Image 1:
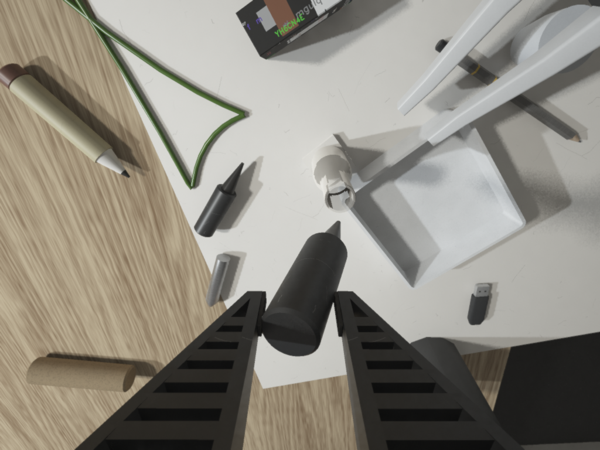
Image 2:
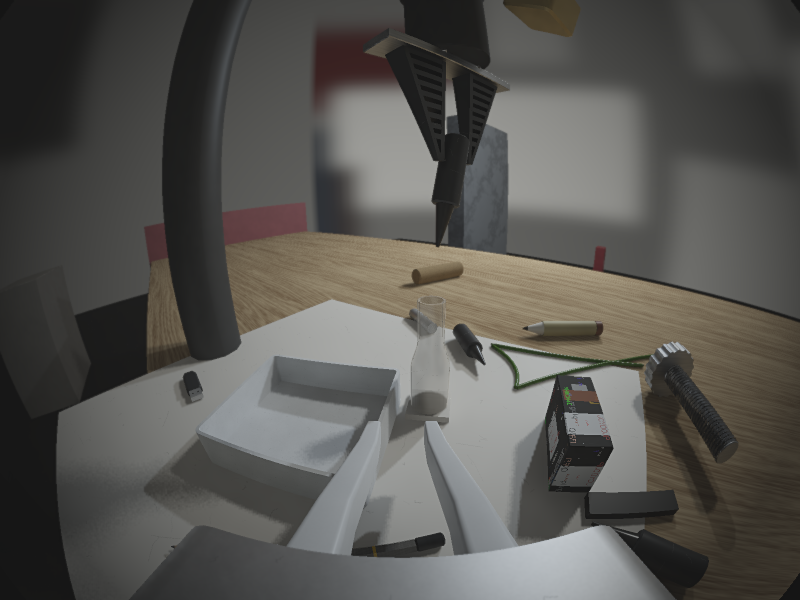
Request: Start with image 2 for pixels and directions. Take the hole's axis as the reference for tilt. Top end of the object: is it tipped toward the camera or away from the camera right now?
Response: away

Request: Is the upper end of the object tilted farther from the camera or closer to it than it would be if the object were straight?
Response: farther

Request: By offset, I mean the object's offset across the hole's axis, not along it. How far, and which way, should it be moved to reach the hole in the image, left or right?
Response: 3.4 mm left

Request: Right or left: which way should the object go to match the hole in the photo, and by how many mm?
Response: Left, 3.4 mm

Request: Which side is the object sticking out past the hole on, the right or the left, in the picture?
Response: right

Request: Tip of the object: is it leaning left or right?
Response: Left.

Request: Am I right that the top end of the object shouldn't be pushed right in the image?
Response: Yes

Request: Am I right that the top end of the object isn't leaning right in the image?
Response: No

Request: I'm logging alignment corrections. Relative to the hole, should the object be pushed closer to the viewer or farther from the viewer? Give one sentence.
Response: It should be pushed closer to the viewer.

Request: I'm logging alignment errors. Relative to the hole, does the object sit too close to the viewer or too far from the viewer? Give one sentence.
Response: It sits too far from the viewer.
